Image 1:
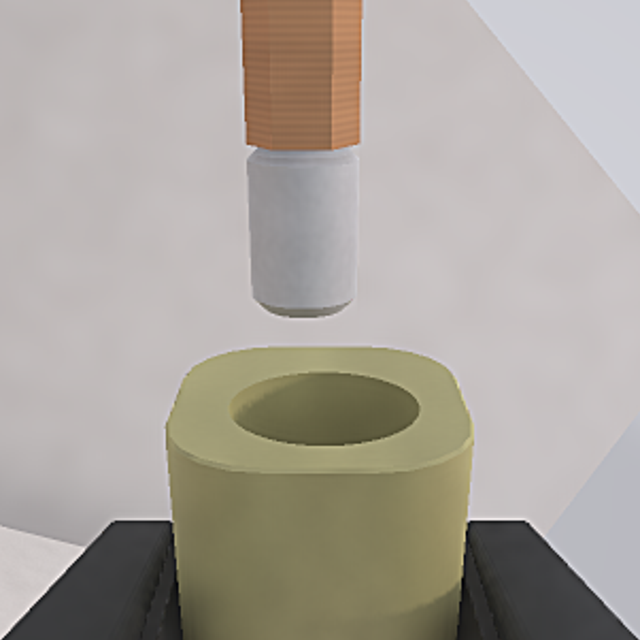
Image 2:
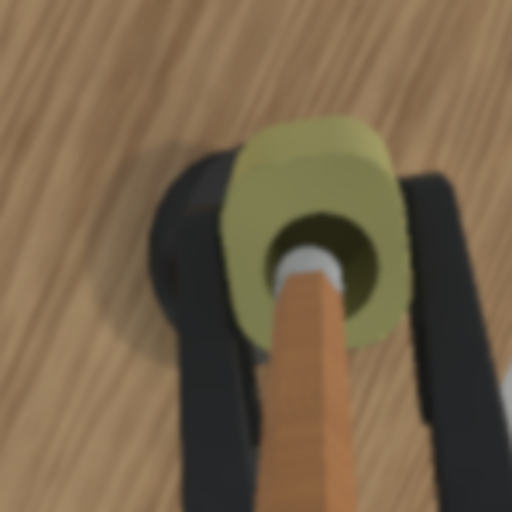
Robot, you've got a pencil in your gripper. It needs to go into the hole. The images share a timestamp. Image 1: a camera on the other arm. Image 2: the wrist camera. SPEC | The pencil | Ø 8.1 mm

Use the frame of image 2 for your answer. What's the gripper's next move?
It's lined up and straight, so slide it straight in.
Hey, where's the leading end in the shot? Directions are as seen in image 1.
[304, 306]
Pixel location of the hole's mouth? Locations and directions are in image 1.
[324, 405]
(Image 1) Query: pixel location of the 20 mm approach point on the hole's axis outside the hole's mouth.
[324, 139]
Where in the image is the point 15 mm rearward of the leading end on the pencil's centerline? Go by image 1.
[302, 94]
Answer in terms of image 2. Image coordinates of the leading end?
[308, 277]
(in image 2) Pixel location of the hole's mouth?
[321, 270]
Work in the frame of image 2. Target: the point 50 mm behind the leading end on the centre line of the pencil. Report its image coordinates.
[306, 400]
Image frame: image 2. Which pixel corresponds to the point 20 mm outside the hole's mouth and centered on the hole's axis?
[322, 309]
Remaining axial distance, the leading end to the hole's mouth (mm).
8 mm
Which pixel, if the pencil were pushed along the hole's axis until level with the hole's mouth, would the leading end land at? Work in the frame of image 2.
[308, 263]
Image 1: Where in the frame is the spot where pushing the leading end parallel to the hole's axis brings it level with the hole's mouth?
[305, 400]
